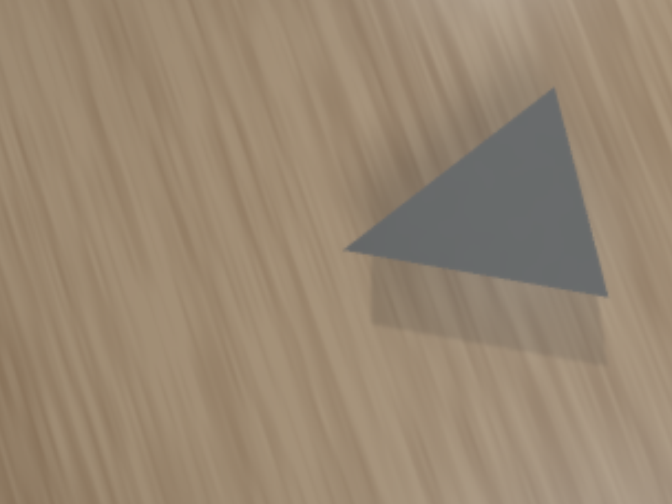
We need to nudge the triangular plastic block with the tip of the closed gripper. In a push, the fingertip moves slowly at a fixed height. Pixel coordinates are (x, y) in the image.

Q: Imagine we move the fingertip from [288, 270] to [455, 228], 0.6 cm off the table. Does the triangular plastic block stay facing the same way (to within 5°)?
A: Yes
